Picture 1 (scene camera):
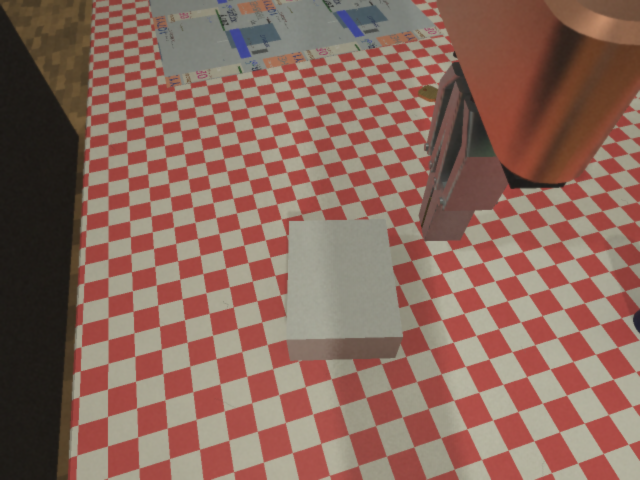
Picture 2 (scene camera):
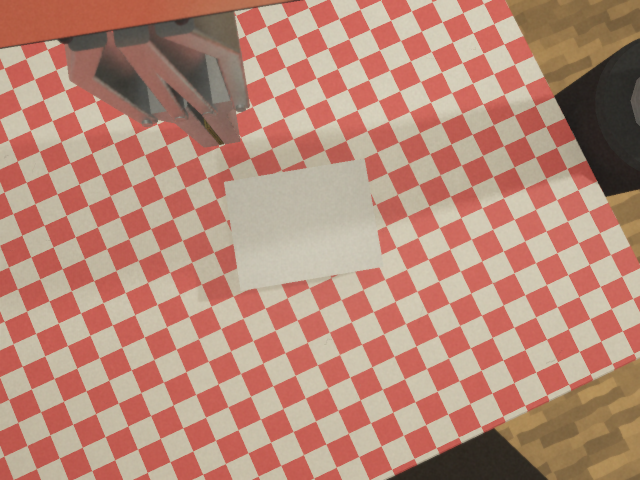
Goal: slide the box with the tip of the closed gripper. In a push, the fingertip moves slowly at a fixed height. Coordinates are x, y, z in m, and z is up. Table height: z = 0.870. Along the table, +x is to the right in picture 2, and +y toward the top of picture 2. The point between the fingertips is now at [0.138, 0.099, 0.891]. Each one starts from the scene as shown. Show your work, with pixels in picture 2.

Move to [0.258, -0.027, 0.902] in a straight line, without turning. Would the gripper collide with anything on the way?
Path of the gripper's tip: [219, 125] to [432, 346]
Height above the table: 0.021 m to 0.032 m
After 0.030 m, a finger hits the box at [252, 180].
Answer: Yes.

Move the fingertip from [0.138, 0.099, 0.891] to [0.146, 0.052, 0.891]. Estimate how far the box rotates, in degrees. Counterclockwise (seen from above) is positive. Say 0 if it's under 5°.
Center of mass: [304, 226]
Path: [219, 125] to [231, 203]
Looking along the push, its line passes 0.040 m right of the center of mass.
Pushing on the right turns it counterclockwise.
Answer: 19
